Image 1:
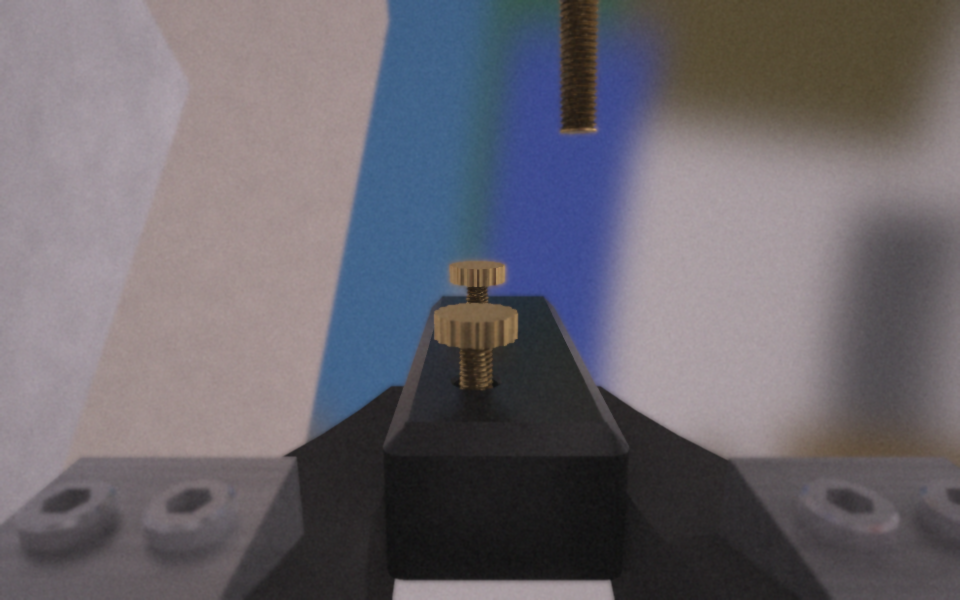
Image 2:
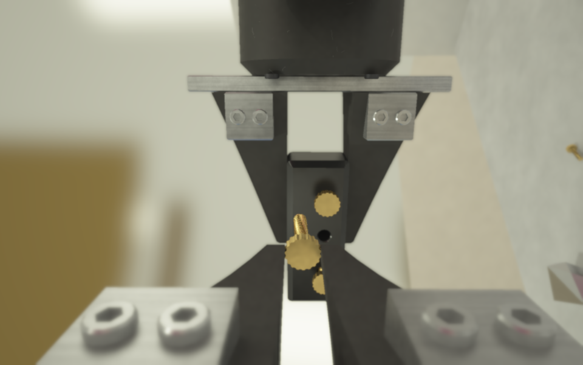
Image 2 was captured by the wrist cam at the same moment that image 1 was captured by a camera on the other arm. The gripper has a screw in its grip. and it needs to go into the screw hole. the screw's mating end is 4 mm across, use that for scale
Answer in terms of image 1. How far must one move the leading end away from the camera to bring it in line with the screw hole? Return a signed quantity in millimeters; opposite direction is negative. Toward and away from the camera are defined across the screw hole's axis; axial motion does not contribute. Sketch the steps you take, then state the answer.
Image 1: leading end at [578, 132], screw hole at [476, 339]
Image 2: leading end at [299, 219], screw hole at [324, 236]
Let g be the gap along the axis, d the offset away from image 1's camera, and s the offset to the right in image 1
s ≈ 11.8 mm
In image 1 it looks 21.1 mm out along the axis: 0.96 g + 0.28 d - 0.02 s = 21.1
In image 2 it looks -6.4 mm out along the axis: 0.46 g + 0.86 d - 0.22 s = -6.4
Solving: g = 27.9 mm, d = -19.3 mm
Answer: +19.3
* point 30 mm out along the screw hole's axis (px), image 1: [476, 124]
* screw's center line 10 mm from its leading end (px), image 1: [578, 28]
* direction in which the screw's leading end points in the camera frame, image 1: [0.02, 0.98, 0.18]
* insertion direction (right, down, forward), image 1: [0.00, 0.98, 0.22]
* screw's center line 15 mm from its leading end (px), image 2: [302, 243]
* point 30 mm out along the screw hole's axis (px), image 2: [331, 278]
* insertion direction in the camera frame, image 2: [0.01, -0.32, 0.95]
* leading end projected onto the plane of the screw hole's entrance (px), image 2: [298, 189]
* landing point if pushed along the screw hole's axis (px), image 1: [569, 390]

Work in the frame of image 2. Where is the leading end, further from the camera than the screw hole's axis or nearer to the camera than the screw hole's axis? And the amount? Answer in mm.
21.4 mm nearer

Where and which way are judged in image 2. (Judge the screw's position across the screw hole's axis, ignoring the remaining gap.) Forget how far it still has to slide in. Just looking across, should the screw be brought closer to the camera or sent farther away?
farther away

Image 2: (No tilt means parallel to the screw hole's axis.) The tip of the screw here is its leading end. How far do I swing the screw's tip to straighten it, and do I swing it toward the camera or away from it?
2°, away from the camera

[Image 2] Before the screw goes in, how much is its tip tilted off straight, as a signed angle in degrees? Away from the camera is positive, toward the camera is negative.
-2°
